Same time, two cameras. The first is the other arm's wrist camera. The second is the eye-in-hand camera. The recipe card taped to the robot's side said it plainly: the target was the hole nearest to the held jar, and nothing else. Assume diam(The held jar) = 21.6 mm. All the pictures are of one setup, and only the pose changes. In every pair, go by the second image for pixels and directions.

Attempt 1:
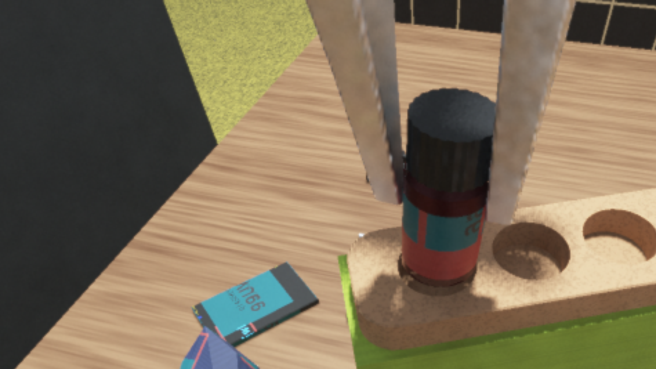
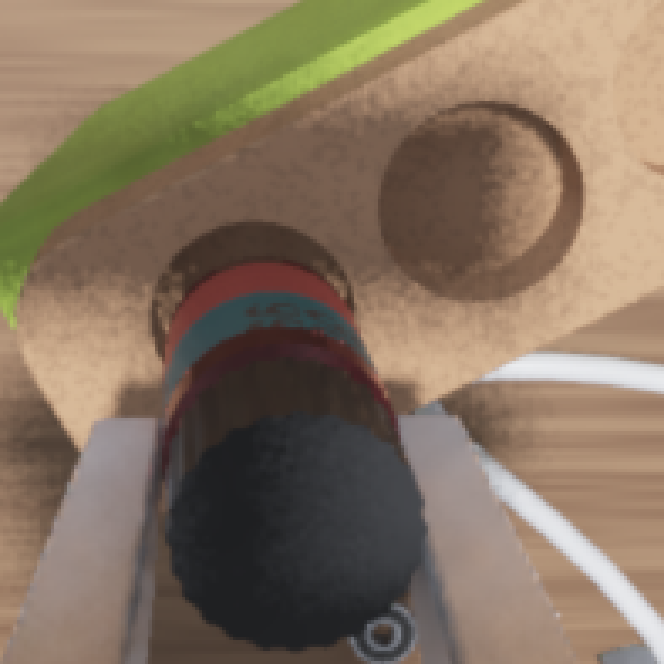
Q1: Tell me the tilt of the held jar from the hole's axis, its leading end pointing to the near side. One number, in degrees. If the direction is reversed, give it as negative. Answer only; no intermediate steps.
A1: -2.7
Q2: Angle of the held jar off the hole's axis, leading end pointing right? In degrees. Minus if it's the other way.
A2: -2.1
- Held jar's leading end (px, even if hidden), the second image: (260, 342)

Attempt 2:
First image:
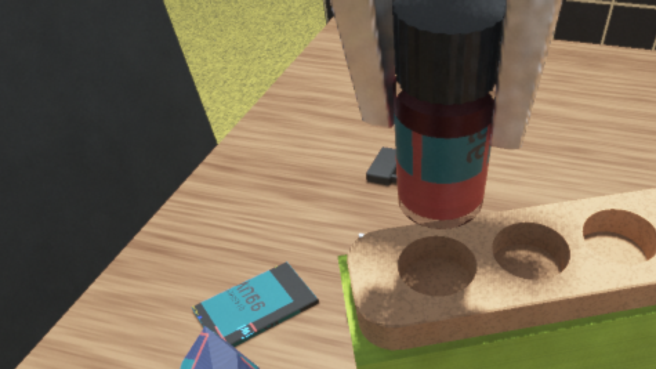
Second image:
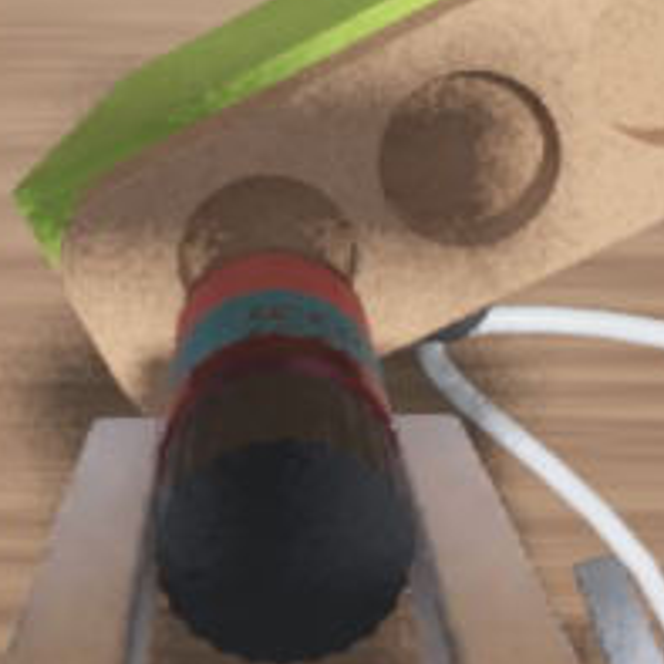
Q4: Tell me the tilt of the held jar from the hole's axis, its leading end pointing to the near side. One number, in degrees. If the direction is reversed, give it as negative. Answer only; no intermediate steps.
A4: 0.0
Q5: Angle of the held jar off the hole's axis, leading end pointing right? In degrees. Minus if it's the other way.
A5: 0.0
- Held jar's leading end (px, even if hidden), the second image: (271, 329)

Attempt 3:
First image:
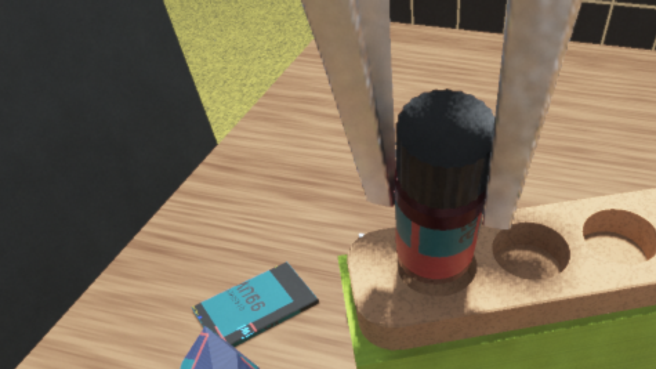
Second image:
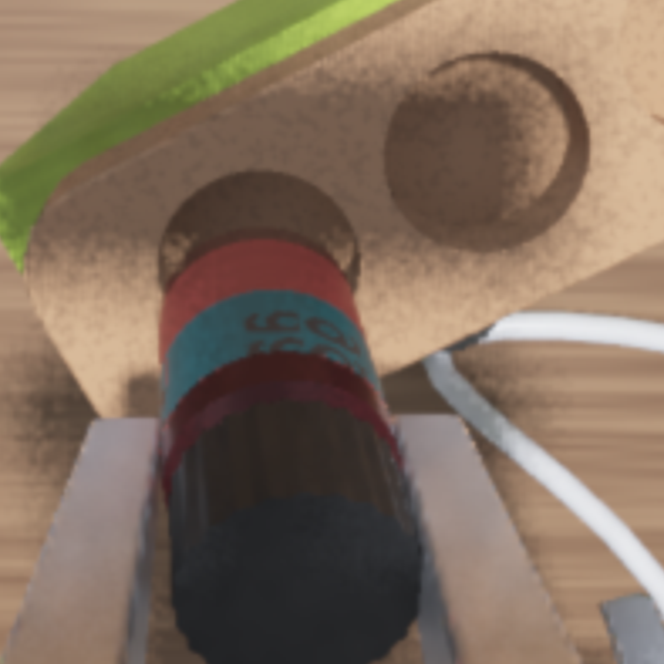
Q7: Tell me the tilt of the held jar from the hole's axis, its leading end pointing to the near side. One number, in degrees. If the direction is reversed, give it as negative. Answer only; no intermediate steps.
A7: 9.2
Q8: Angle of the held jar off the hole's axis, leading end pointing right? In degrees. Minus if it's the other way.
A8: -3.9
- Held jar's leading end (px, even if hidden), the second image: (255, 304)

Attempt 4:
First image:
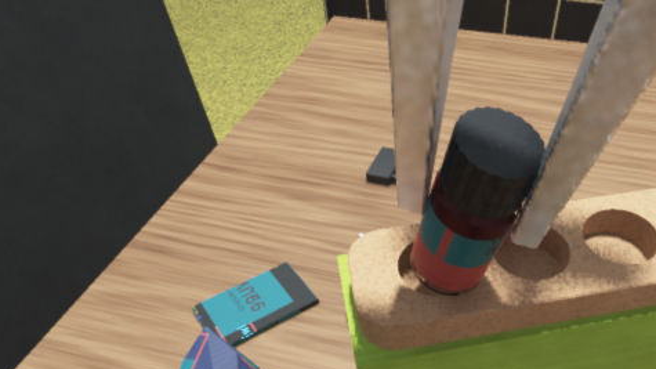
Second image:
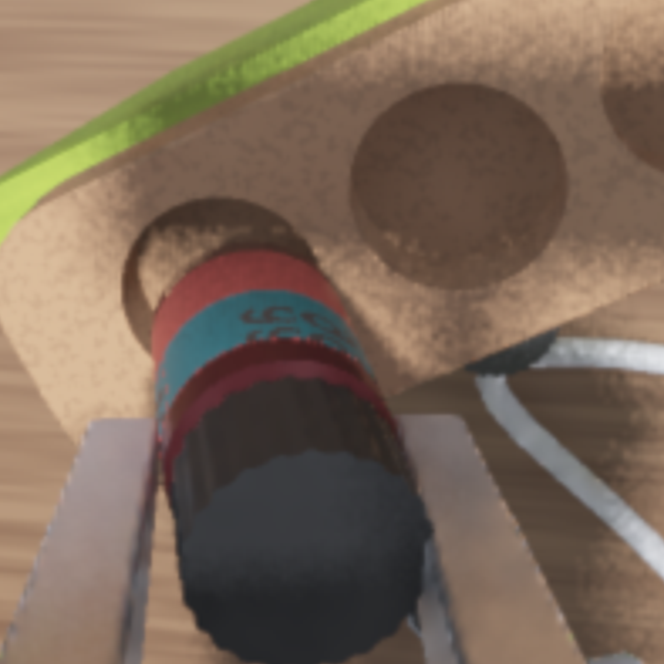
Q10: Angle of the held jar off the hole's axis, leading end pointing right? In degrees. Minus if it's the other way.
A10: -13.3
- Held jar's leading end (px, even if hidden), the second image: (245, 323)

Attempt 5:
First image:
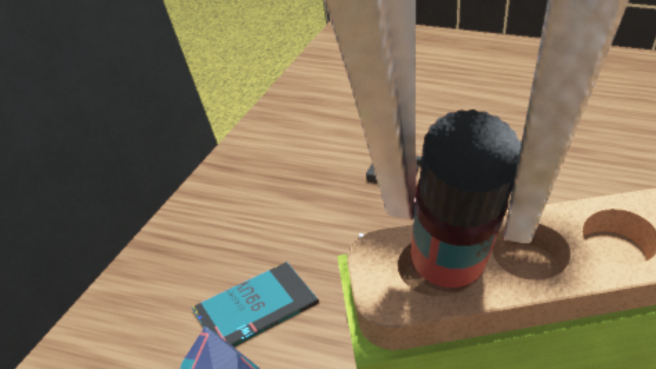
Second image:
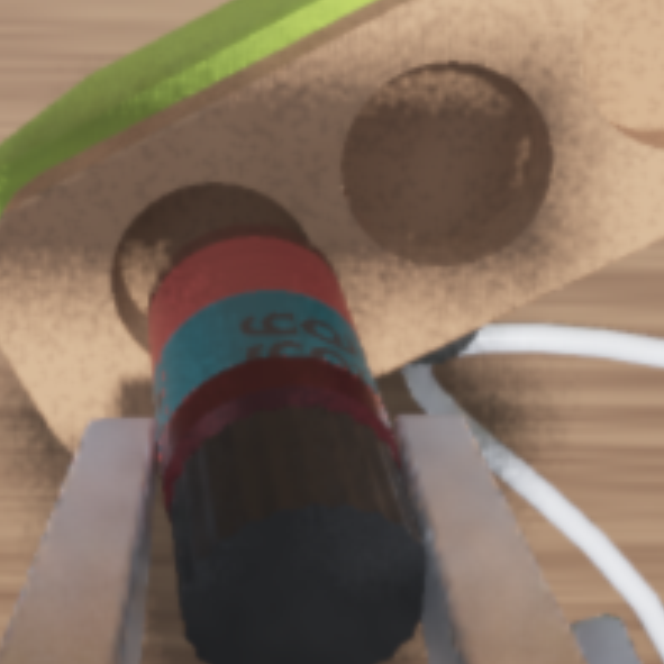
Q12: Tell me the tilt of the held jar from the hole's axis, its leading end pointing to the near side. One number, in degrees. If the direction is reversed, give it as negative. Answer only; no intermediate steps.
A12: 11.3
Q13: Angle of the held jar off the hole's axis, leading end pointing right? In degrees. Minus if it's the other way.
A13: -7.2
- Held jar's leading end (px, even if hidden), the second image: (242, 298)
